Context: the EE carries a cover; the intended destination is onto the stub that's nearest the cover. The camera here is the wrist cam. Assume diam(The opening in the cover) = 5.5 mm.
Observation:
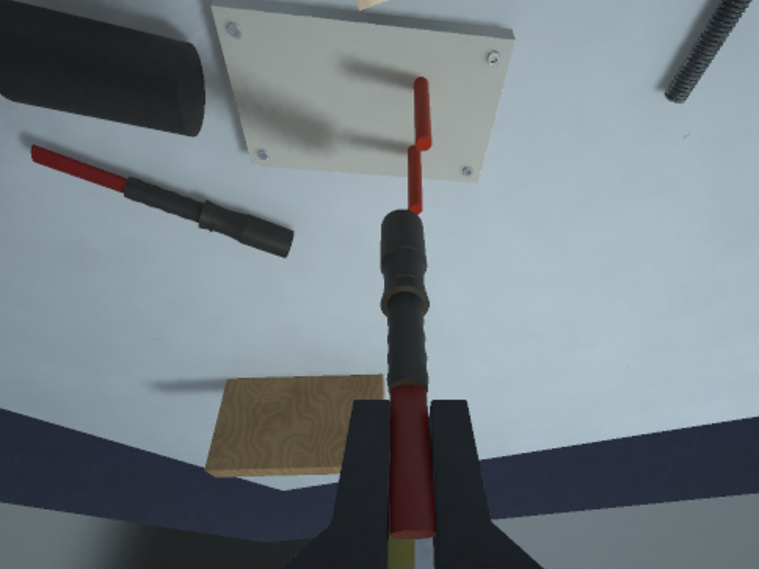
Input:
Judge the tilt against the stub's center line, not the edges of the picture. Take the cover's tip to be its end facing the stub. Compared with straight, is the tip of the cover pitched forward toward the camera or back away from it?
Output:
The tip is pitched back away from the camera.

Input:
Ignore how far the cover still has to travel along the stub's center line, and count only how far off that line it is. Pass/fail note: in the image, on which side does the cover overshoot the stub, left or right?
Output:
Left

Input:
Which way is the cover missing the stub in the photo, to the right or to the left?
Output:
It's missing it to the left.

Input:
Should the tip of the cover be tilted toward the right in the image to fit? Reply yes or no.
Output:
yes

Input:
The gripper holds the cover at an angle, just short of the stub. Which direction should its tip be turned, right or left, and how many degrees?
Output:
Right, 2 degrees

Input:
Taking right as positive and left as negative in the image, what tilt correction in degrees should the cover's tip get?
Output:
2°
